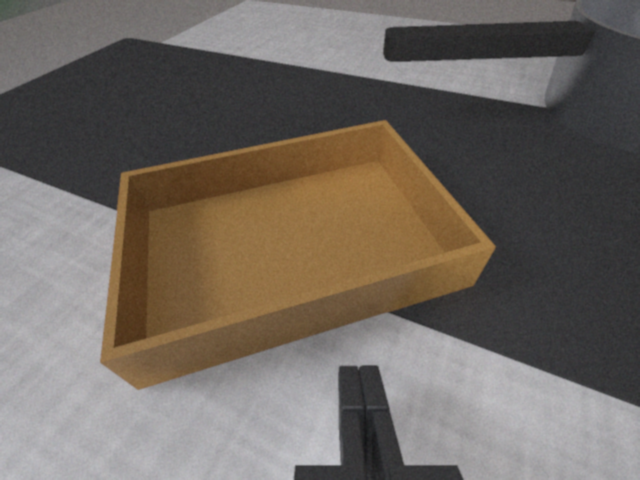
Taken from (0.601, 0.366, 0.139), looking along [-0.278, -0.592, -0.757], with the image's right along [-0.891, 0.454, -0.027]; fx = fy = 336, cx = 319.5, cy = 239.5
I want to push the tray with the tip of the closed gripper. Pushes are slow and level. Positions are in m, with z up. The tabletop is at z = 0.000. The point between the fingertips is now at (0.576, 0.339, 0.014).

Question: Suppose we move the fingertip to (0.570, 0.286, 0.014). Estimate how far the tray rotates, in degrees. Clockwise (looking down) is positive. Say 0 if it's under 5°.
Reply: 0

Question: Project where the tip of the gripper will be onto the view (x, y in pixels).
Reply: (309, 278)

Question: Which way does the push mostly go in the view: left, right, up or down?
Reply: up

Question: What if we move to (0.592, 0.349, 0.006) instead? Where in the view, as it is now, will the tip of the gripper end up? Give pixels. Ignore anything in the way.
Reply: (332, 454)
